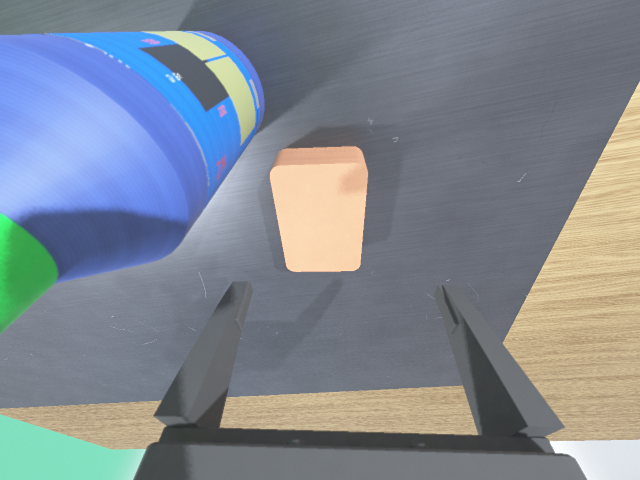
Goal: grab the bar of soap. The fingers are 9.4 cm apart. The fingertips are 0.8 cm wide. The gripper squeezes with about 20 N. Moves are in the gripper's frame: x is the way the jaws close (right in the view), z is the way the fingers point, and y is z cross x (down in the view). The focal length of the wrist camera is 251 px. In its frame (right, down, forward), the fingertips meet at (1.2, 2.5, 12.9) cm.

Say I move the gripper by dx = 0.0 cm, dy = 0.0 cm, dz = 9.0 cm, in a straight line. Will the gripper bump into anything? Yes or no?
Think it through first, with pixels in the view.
Path of the gripper's tip: (343, 287) to (337, 197)
Height above the table: 8.3 cm to -0.7 cm
After 8.4 cm, a finger hits the table at (399, 206).
Answer: Yes
